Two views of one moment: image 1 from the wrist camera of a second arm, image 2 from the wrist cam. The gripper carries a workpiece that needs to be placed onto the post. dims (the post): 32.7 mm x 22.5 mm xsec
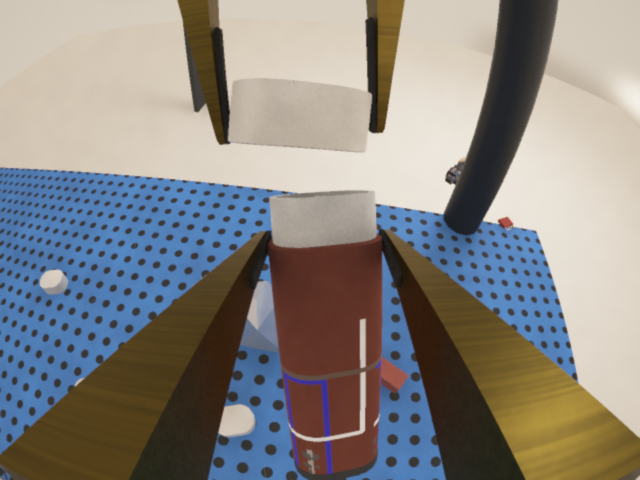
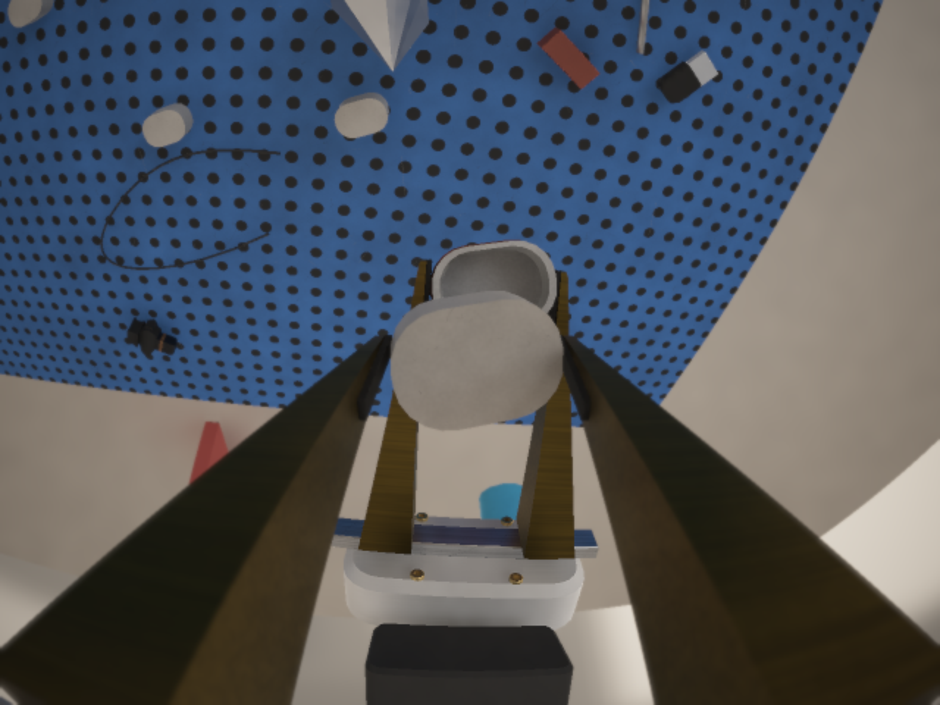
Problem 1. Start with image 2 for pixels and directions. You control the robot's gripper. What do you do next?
Tilt the workpiece's back end 8.2 degrees to the left and 7.0 degrees toward the top of the picture, pivoting on its leading end. Shift the workpiece 6.9 mm to the right and 14.9 mm toward the top of the picture. Then push it straight on.

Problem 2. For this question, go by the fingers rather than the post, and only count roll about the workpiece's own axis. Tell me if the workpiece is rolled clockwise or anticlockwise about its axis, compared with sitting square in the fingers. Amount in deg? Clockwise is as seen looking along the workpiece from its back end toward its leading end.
Anticlockwise, 8.0 degrees
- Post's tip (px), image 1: (322, 193)
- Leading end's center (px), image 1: (297, 145)
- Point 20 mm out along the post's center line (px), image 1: (318, 129)
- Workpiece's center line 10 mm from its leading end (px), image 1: (300, 107)
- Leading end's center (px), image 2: (468, 349)
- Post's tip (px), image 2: (495, 286)
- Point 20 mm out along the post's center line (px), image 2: (500, 285)
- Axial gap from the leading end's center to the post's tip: 14.3 mm
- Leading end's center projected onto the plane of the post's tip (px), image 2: (468, 342)
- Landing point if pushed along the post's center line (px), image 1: (300, 198)

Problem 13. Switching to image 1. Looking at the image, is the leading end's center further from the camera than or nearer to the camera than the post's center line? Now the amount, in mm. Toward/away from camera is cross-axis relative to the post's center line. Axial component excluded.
Nearer, 15.1 mm

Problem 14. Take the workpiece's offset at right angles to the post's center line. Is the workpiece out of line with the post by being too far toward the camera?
Yes
